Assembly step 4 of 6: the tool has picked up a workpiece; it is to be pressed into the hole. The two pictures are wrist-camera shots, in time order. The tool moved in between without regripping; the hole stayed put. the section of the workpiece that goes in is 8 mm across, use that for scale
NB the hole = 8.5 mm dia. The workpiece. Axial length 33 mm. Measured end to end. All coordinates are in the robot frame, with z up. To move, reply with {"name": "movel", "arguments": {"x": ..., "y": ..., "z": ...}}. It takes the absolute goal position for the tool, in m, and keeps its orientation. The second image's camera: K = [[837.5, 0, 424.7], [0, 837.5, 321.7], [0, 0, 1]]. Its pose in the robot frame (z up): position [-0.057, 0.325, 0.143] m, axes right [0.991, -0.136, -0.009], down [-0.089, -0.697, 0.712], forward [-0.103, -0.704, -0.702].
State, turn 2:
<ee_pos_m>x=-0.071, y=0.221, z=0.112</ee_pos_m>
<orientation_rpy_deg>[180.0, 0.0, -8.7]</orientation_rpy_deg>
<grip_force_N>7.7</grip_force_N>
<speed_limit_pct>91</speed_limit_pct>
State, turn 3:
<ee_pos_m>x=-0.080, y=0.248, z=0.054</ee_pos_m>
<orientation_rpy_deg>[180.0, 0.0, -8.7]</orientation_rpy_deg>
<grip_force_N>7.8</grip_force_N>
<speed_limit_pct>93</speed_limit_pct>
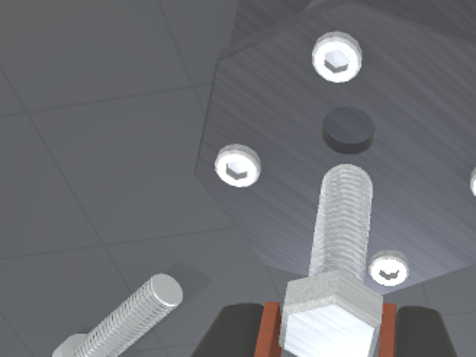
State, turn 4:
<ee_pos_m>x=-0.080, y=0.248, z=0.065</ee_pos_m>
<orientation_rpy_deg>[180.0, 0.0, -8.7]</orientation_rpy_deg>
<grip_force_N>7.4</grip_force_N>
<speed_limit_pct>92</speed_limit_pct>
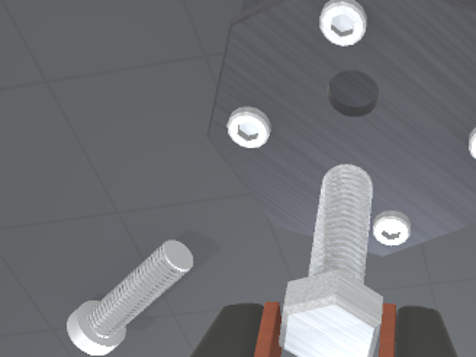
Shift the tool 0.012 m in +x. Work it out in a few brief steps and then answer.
Now at x=-0.080, y=0.248, z=0.065
Move by x=0.012, y=0.000, z=0.000
x: -0.080 + 0.012 = -0.068
y: 0.248 + 0.000 = 0.248
z: 0.065 + 0.000 = 0.065
Final answer: {"name": "movel", "arguments": {"x": -0.068, "y": 0.248, "z": 0.065}}
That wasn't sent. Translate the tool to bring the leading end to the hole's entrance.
{"name": "movel", "arguments": {"x": -0.079, "y": 0.256, "z": 0.052}}
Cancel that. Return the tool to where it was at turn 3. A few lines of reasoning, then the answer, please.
Now at x=-0.080, y=0.248, z=0.065
Move by x=0.000, y=0.000, z=-0.011
x: -0.080 + 0.000 = -0.080
y: 0.248 + 0.000 = 0.248
z: 0.065 - 0.011 = 0.054
Final answer: {"name": "movel", "arguments": {"x": -0.080, "y": 0.248, "z": 0.054}}
